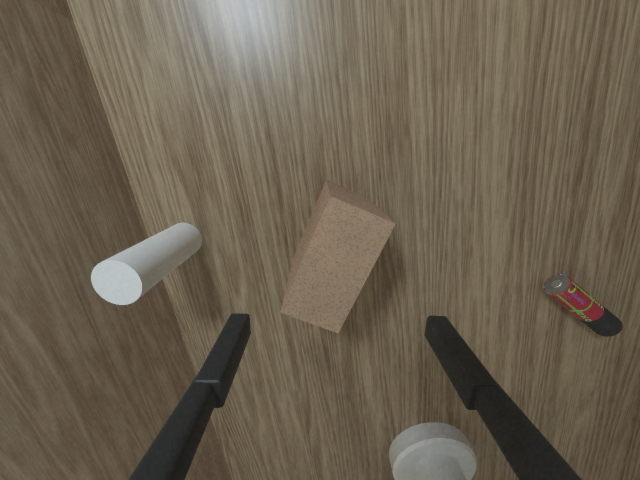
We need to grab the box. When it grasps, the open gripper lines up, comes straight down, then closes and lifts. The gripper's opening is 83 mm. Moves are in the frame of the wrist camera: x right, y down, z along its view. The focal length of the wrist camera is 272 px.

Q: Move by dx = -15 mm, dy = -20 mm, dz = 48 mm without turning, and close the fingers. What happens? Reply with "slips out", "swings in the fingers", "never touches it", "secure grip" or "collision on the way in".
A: secure grip
